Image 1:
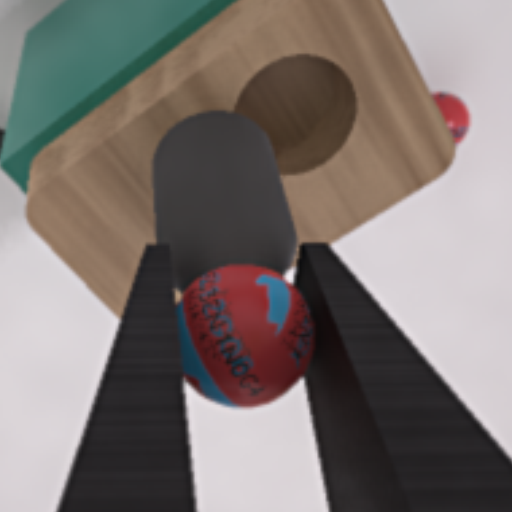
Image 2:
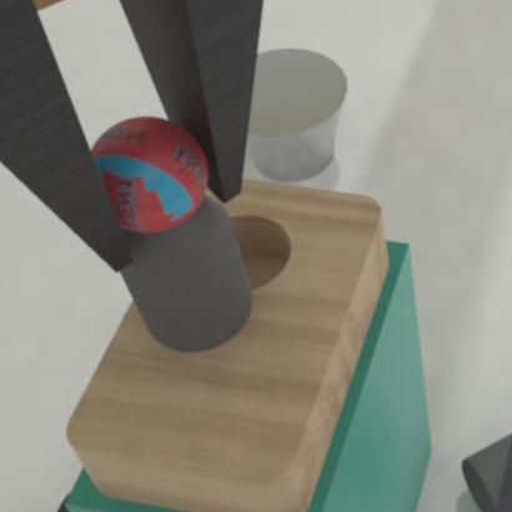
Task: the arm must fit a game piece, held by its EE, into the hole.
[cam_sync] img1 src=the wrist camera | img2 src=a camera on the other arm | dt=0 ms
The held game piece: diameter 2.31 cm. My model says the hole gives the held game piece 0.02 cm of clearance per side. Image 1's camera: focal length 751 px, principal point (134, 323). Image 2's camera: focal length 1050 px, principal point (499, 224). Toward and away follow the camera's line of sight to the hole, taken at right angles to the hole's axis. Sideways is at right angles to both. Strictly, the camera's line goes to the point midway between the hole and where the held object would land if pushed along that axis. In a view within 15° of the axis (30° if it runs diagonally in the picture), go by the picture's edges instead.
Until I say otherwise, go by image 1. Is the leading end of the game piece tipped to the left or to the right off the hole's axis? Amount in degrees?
Right, 6°
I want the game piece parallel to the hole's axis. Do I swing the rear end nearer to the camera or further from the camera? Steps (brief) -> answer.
Leading end at (212, 165)
50 mm back along its center line: (243, 351)
If it were straight, that would be at (264, 318)
The difference has a component of 23.8 px further from the camera
At about 5.66 px/mm, that's 23.8 / 5.66 = 4.2 mm
Its rear end leans asin(4.2 / 50) = 5° that way, so its leading end points nearer to the camera
Answer: Nearer
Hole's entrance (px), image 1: (294, 117)
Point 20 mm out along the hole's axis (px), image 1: (322, 162)
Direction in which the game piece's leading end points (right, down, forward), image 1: [-0.01, -0.68, 0.73]
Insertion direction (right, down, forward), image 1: [-0.06, -0.59, 0.81]
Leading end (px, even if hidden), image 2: (198, 305)
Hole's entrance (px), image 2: (239, 253)
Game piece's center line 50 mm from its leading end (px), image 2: (143, 163)
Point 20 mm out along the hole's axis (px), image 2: (221, 193)
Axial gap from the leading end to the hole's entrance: 1.9 mm
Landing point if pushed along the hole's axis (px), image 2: (200, 311)
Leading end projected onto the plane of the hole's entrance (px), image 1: (211, 161)
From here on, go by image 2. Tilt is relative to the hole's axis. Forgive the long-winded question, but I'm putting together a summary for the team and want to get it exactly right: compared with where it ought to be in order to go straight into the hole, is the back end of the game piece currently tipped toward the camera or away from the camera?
Toward
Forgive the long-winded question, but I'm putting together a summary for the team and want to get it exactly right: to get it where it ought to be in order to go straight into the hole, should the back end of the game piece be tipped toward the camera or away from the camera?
Away
